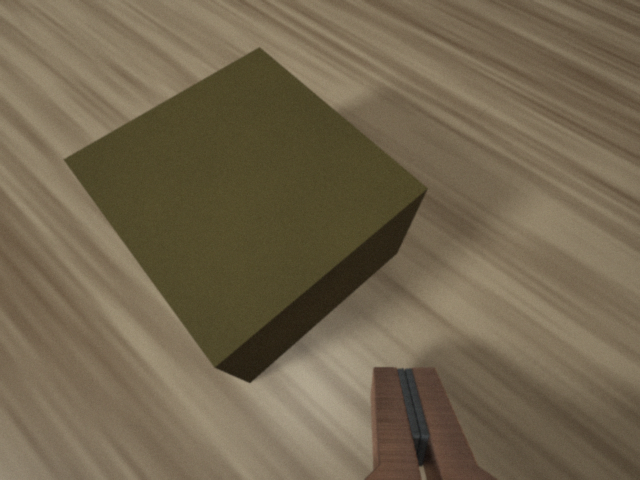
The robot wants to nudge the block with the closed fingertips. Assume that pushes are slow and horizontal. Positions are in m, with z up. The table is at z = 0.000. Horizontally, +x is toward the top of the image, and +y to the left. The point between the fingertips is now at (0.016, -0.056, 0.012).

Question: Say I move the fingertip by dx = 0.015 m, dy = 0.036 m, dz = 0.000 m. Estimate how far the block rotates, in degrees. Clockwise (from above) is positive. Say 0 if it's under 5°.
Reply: 16
